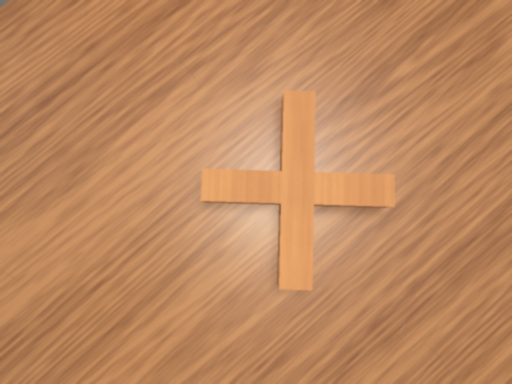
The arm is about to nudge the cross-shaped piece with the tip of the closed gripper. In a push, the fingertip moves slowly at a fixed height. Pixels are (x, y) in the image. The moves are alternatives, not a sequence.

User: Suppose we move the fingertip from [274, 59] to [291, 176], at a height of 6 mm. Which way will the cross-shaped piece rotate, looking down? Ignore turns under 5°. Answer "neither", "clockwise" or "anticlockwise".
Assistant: neither

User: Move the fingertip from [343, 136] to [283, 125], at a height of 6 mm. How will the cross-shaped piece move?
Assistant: It slides, and turns counterclockwise by about 25° (seen from above).

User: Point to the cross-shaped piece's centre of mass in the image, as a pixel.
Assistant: [295, 189]

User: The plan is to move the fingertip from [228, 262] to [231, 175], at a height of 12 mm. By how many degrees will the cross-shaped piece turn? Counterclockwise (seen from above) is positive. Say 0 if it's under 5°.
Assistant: -24

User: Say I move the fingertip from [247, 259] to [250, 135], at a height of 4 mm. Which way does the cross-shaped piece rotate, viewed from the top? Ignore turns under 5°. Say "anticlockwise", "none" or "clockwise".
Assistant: clockwise

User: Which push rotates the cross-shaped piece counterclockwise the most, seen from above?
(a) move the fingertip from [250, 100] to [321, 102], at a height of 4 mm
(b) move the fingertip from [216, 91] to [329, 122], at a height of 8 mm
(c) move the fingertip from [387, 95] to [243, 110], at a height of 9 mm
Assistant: (c)

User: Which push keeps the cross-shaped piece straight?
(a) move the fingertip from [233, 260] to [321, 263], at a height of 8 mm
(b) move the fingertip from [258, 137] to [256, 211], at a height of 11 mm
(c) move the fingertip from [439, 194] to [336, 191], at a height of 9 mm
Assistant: (c)

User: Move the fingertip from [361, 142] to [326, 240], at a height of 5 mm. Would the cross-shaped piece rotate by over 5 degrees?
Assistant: Yes.

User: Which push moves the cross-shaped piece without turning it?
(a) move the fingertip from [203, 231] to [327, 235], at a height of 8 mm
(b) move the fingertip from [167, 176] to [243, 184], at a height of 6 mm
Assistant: (b)

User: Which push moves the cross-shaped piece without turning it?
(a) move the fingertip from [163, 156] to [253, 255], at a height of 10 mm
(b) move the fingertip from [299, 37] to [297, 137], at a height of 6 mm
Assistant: (b)
